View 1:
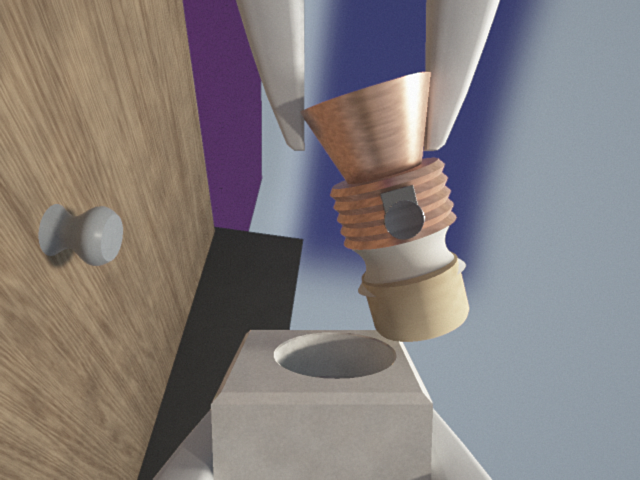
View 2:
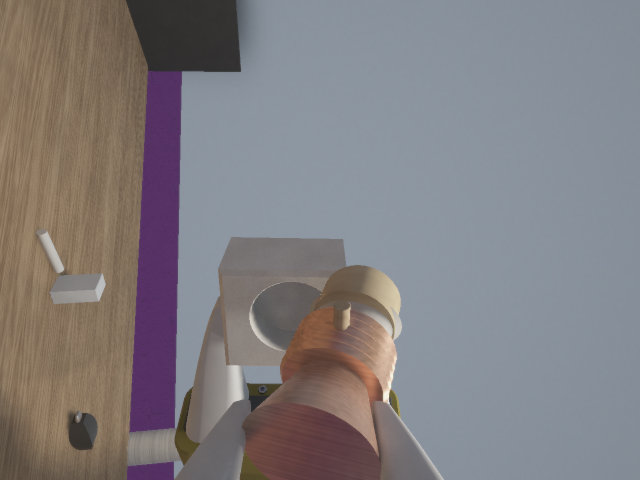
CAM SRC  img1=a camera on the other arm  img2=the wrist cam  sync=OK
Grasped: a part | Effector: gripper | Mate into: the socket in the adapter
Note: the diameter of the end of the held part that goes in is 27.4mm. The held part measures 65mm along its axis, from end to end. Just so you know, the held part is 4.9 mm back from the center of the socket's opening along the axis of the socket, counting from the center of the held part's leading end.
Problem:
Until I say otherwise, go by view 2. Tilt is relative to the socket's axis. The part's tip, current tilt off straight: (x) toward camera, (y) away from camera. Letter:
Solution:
x

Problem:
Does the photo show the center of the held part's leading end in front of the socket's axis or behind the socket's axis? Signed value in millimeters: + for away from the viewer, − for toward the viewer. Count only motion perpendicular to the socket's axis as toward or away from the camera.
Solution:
-11.9

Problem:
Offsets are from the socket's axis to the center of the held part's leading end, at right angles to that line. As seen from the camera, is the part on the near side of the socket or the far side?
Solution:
near

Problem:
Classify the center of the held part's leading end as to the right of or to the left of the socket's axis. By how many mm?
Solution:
Right, 26.1 mm

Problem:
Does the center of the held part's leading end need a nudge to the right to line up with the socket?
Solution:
No

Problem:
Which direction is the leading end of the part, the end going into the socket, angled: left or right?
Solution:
right

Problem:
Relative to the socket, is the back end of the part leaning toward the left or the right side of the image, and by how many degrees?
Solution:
Toward the left side, 16 degrees
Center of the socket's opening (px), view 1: (334, 352)
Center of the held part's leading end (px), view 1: (421, 319)
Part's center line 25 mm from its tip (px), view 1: (400, 238)
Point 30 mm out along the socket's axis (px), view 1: (335, 239)
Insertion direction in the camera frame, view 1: [0.00, 0.99, 0.13]
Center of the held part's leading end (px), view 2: (362, 296)
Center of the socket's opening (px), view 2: (291, 318)
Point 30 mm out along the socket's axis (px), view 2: (287, 372)
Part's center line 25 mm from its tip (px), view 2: (346, 342)
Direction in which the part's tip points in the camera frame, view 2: [0.27, -0.48, 0.83]
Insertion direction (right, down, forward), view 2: [-0.01, -0.42, 0.91]
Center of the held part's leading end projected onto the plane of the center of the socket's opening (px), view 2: (361, 289)
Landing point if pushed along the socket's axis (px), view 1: (420, 335)

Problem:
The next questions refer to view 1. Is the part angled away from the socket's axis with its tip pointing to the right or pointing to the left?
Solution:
Right

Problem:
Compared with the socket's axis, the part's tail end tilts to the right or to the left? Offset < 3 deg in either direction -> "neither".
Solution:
Left
